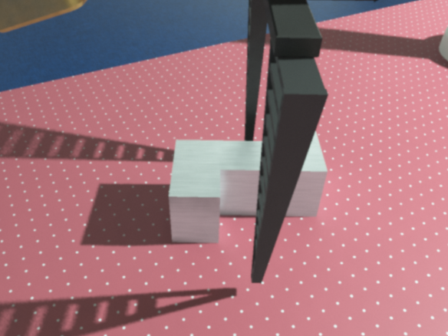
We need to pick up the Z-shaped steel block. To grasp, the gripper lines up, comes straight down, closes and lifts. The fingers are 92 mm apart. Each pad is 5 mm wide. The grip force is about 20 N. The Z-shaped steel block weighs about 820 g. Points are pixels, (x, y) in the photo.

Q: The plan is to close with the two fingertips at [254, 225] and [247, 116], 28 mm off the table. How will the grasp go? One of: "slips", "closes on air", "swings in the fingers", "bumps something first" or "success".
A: success
